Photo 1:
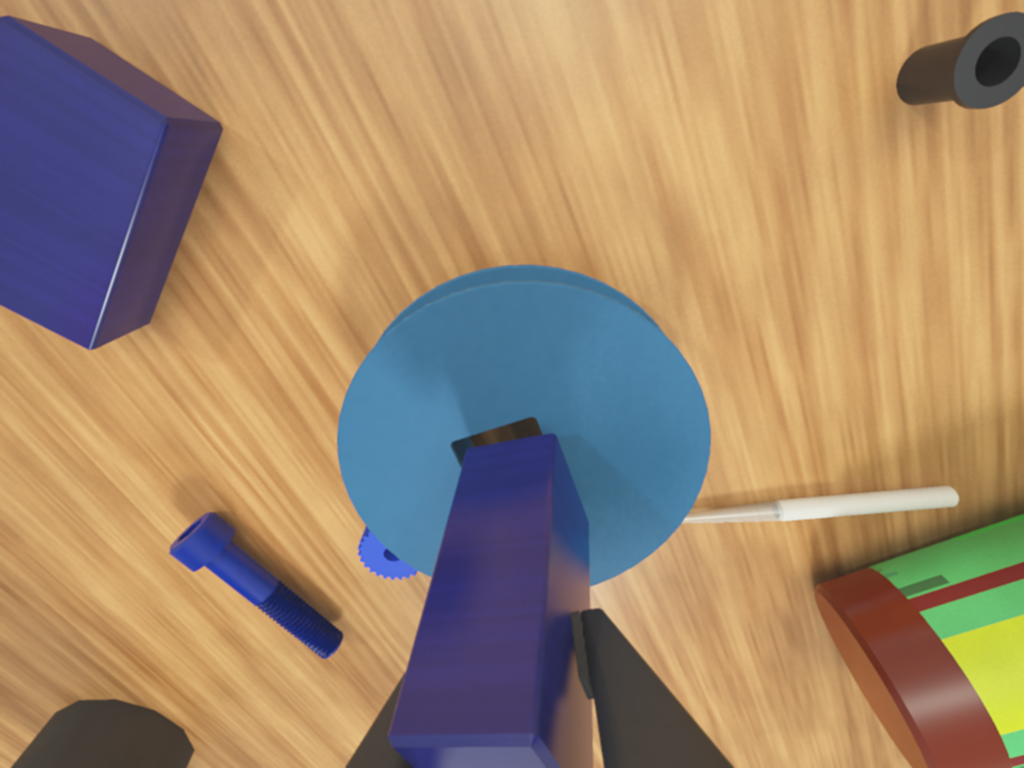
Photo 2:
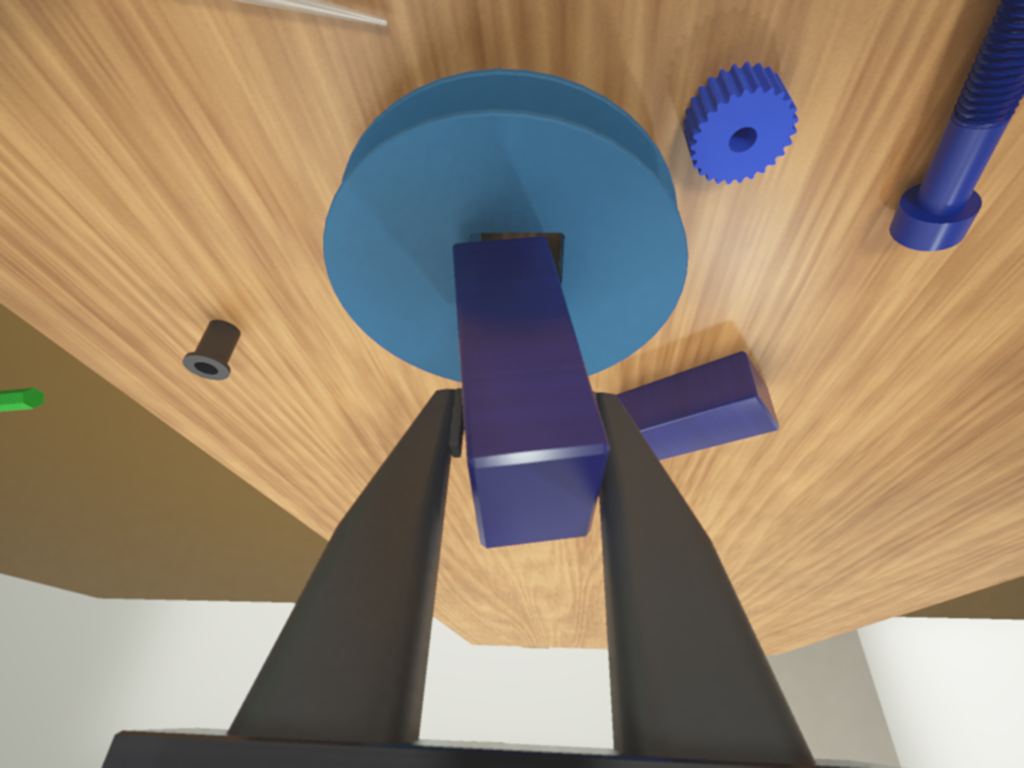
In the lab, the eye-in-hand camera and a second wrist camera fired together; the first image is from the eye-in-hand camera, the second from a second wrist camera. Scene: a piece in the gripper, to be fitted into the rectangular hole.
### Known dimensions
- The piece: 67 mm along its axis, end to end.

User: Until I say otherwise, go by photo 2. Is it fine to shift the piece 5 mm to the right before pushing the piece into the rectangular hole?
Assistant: Not yet. Tilt the piece's rear end 9° to the left and 8° away from the viewer, pivoting on its tip. Then make that move, and guide it straight in.

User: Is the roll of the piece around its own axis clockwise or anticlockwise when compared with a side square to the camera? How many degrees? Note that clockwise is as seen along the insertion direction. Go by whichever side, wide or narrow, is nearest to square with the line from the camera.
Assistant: Clockwise, 6°
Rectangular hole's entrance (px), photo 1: (513, 480)
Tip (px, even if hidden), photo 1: (530, 485)
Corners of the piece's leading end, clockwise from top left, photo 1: (471, 448), (552, 433), (584, 519), (511, 528)
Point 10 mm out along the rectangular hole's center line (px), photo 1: (513, 503)
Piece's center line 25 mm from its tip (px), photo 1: (521, 565)
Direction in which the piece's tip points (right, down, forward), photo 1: [0.11, -0.57, 0.81]
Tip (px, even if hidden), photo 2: (501, 292)
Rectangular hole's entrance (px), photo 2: (518, 283)
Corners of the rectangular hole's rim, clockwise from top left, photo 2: (468, 233), (565, 232), (559, 324), (481, 323)
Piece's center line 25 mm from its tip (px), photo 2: (512, 354)
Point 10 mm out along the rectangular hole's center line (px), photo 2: (517, 308)
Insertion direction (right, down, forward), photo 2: [0.04, -0.83, 0.56]
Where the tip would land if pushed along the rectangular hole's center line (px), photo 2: (502, 282)
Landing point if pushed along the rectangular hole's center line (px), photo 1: (529, 476)

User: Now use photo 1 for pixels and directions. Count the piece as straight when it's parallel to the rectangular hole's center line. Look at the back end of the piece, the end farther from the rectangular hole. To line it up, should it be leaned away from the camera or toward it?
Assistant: Toward it

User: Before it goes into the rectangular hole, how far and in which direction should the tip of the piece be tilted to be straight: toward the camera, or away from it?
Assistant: 10° away from the camera
